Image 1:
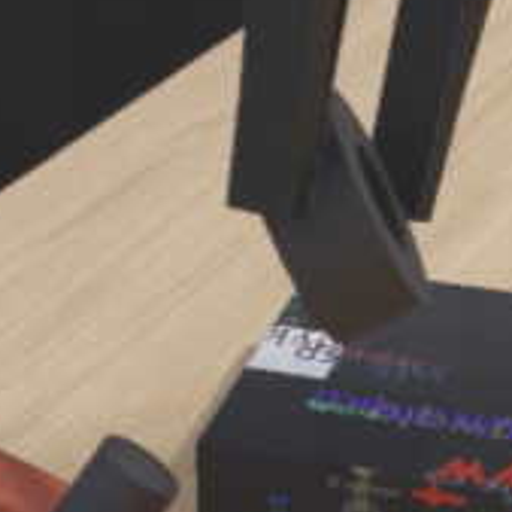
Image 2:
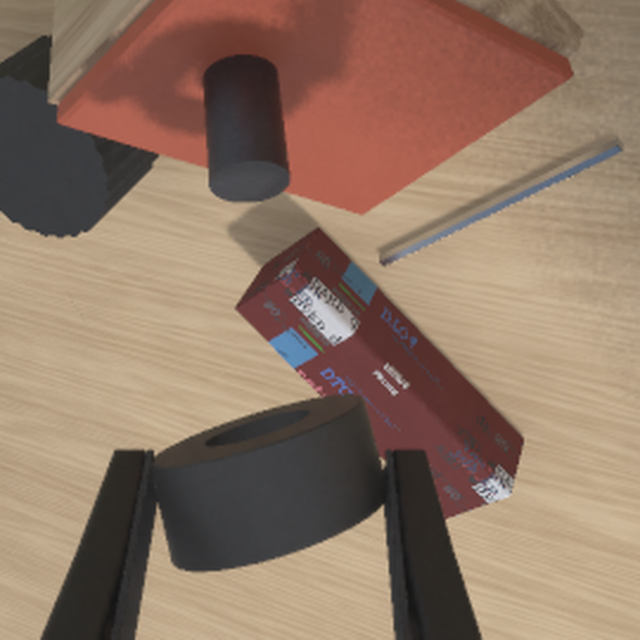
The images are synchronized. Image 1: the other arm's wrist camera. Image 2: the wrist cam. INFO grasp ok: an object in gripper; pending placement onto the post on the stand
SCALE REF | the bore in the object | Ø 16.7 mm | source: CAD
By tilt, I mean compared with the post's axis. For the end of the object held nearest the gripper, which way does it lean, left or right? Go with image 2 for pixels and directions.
right

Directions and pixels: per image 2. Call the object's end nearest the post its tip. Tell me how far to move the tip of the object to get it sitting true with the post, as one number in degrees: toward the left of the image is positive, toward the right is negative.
-9.9°

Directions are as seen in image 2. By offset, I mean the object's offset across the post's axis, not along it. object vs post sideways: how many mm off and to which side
2.1 mm, left

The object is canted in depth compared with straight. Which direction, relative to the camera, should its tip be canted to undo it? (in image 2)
Away from the camera
